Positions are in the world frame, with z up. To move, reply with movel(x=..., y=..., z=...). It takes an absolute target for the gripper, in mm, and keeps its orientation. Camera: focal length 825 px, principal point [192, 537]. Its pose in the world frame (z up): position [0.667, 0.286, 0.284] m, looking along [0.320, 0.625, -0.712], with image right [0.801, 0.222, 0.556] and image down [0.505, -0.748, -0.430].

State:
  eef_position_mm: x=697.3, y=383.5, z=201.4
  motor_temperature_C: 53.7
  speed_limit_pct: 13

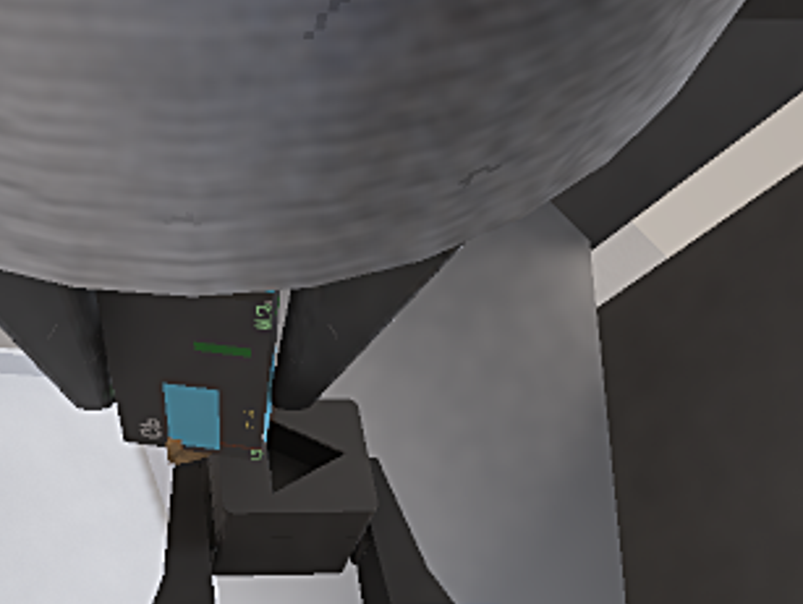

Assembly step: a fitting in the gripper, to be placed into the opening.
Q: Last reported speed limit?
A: 13%

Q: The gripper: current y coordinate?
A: 383.5 mm

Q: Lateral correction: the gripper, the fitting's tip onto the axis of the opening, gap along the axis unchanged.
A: movel(x=711.3, y=388.1, z=209.5)

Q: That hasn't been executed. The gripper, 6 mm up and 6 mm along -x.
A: movel(x=691.3, y=383.5, z=207.4)
